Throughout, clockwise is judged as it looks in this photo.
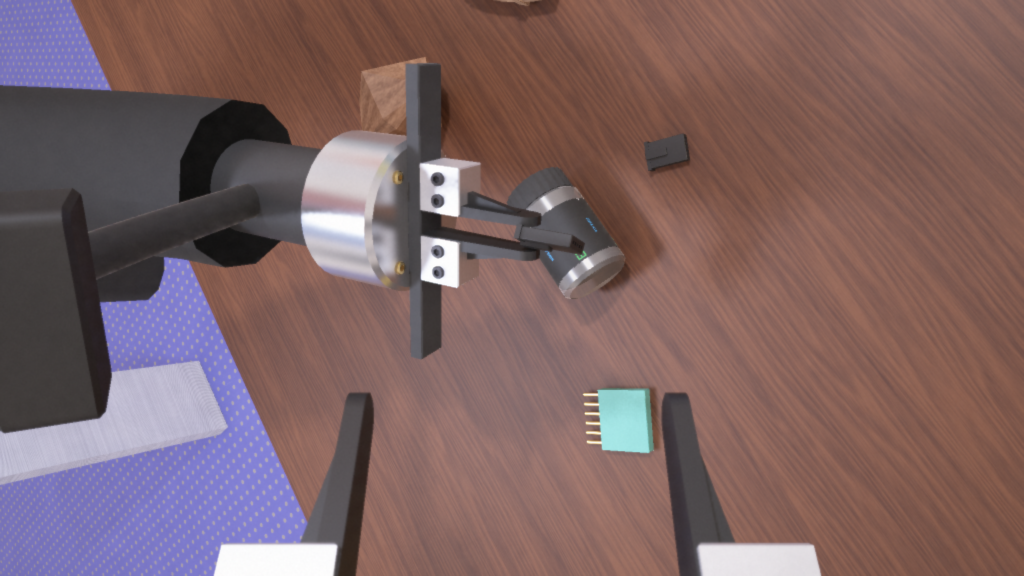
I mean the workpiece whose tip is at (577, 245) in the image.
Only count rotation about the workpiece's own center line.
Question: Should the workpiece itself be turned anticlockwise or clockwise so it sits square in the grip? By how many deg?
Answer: 26 degrees anticlockwise
